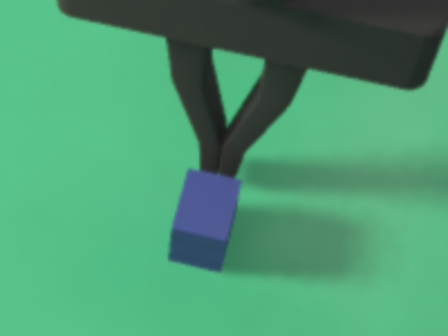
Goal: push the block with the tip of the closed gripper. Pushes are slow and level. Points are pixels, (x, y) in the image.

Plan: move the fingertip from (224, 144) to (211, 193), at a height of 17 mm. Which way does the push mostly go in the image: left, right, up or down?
down

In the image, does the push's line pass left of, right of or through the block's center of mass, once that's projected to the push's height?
Through it

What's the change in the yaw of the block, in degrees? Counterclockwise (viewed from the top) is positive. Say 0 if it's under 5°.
0
